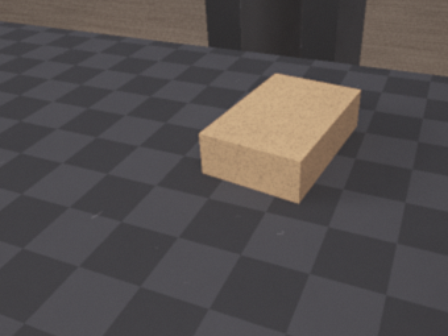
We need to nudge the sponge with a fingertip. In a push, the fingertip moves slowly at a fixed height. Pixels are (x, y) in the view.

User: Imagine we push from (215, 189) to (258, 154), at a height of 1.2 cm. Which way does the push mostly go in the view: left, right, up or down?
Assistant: right

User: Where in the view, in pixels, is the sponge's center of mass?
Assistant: (285, 129)

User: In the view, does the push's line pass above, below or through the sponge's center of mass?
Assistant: Through it

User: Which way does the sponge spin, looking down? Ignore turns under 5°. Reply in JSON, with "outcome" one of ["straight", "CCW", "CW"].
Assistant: {"outcome": "straight"}
